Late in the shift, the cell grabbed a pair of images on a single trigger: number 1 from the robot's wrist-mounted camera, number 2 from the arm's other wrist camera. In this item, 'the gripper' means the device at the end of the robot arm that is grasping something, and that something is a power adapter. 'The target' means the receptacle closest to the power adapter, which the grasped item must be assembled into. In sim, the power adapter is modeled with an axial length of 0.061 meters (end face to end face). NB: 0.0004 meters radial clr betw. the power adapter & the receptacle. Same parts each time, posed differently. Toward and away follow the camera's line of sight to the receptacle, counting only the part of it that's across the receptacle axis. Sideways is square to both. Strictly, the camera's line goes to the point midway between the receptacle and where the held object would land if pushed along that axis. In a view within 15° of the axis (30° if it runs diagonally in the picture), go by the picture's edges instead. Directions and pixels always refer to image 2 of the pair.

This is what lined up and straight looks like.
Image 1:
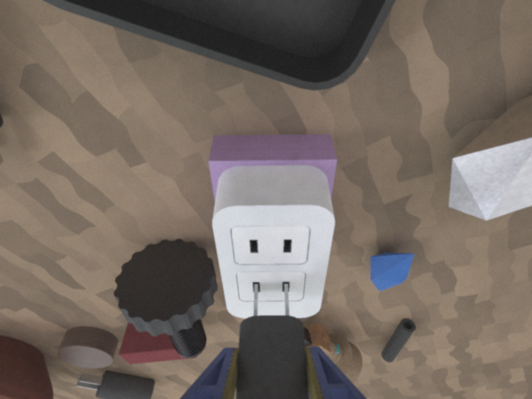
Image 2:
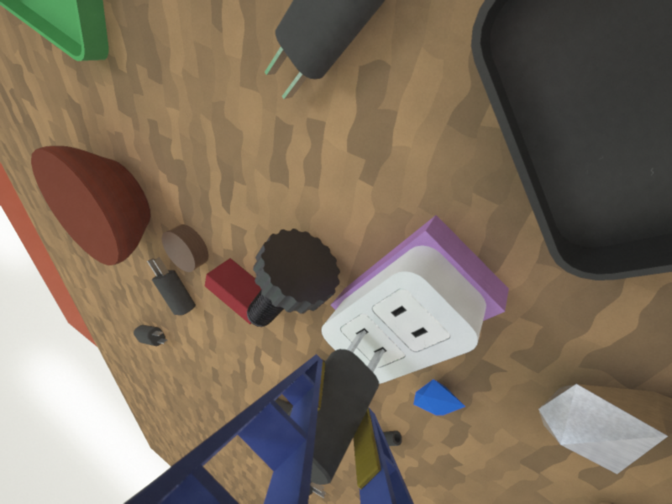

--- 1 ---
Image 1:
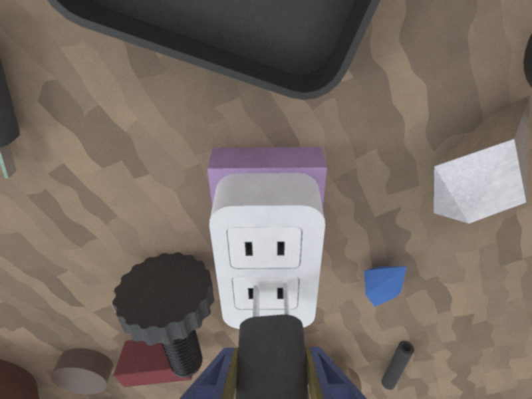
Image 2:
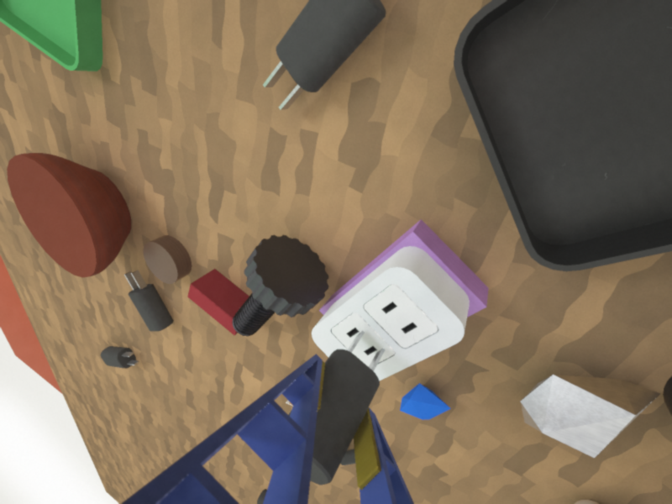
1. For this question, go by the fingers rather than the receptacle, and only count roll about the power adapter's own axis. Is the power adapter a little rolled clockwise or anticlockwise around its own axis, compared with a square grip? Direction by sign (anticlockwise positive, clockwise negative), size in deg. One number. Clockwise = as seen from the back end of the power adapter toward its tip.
8.2
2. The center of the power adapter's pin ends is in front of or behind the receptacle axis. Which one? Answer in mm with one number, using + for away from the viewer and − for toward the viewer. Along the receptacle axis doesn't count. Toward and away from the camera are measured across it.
-4.4
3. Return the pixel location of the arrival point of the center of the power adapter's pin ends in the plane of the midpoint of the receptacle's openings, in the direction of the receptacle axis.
(371, 340)
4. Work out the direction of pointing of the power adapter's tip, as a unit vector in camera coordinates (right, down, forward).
[0.49, -0.48, 0.72]

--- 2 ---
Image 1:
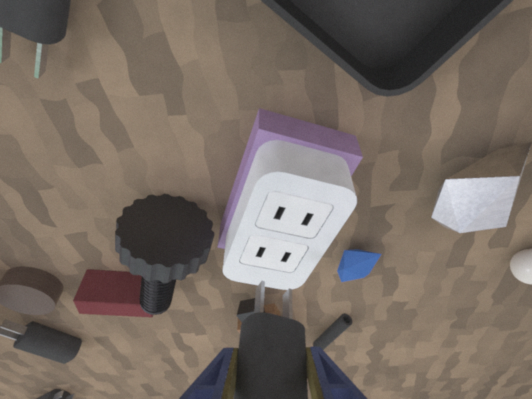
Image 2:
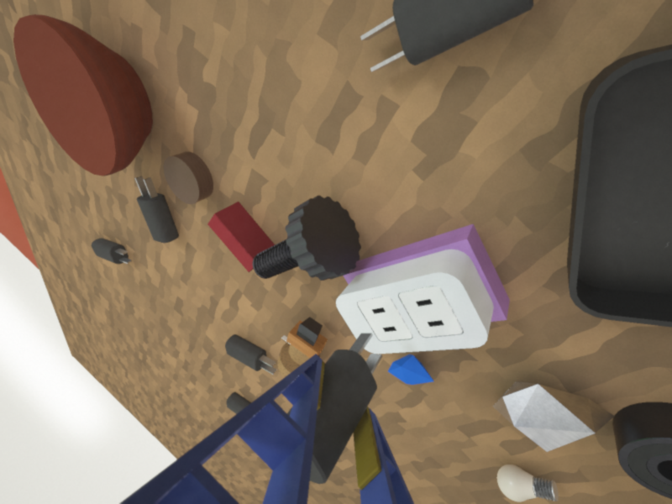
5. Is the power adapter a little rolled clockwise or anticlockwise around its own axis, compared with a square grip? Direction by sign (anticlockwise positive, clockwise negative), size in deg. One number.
-24.4
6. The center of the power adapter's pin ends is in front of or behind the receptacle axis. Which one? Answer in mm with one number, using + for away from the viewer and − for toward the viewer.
-2.9
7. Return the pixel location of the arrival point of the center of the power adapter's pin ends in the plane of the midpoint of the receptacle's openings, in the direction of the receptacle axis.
(387, 317)
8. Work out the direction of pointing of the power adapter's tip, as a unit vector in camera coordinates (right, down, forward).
[0.51, -0.45, 0.73]

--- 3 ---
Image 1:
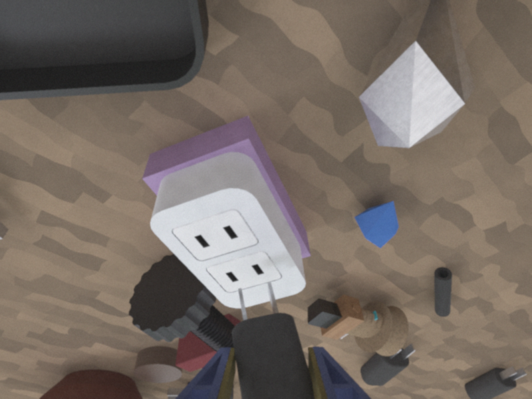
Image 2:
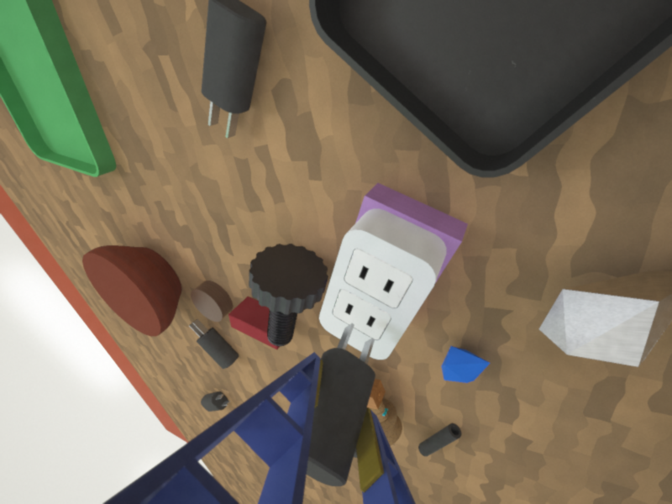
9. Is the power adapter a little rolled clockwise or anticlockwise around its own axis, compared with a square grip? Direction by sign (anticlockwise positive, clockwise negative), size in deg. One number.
0.0
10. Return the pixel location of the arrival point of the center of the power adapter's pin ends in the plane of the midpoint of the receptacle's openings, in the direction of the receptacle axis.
(367, 320)
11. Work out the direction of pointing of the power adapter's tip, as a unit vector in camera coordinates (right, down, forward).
[0.33, -0.62, 0.71]

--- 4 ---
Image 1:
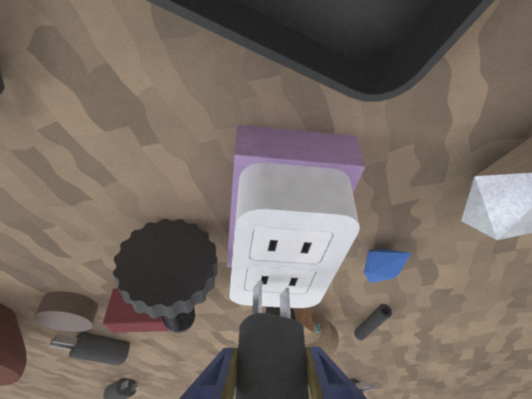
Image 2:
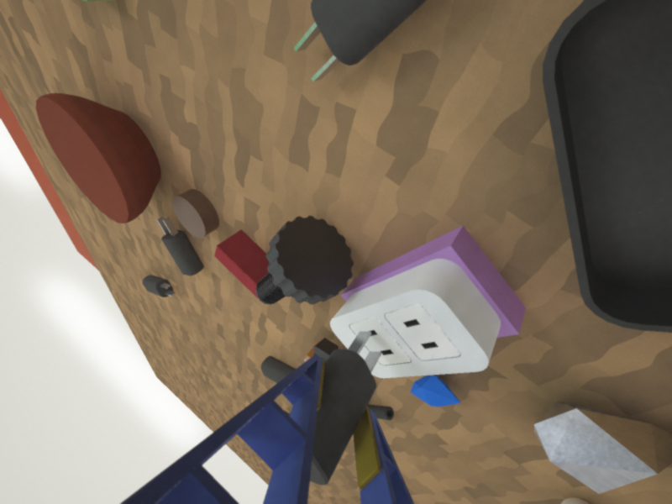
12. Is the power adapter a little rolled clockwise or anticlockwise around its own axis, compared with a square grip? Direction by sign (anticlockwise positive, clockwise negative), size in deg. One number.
-25.3
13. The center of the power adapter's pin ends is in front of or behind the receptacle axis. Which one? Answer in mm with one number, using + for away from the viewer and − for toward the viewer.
-0.6
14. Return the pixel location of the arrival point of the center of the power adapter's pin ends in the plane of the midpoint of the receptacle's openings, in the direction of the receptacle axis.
(373, 338)
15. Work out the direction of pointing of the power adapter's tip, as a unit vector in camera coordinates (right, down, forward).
[0.49, -0.48, 0.72]

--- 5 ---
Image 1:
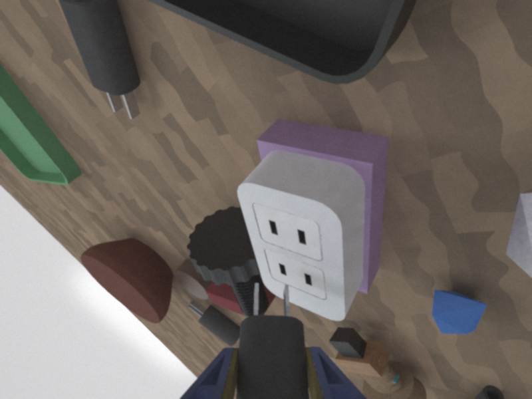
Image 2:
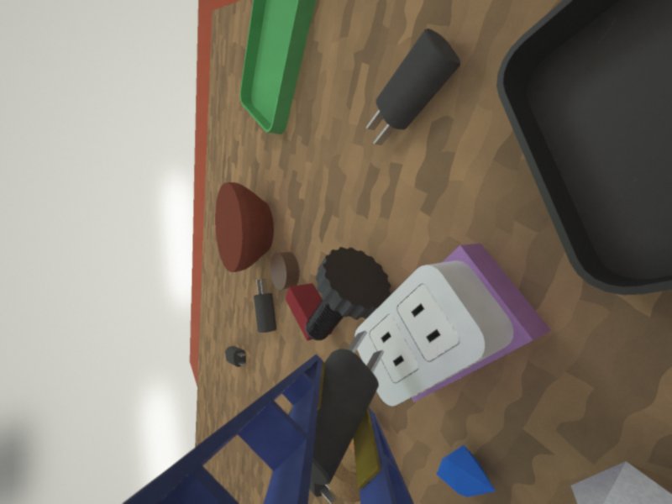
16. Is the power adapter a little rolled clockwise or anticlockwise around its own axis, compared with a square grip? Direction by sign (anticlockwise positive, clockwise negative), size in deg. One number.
-5.7
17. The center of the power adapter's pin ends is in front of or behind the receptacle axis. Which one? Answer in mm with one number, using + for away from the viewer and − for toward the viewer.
1.3
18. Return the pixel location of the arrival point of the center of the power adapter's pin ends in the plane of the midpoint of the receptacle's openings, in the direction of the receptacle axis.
(386, 337)
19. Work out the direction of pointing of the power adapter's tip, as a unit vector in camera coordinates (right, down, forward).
[0.49, -0.48, 0.72]
